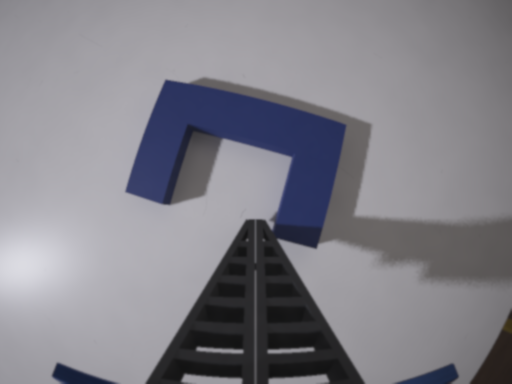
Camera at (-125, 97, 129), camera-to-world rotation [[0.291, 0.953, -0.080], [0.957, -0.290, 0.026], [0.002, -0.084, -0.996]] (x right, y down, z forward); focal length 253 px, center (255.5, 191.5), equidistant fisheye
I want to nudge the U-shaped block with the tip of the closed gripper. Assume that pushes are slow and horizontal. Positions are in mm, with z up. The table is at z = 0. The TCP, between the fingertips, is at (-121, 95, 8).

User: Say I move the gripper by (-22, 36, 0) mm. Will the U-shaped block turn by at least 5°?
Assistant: Yes

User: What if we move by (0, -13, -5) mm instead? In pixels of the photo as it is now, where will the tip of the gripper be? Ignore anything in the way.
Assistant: (231, 229)

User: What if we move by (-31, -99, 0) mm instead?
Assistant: (76, 215)
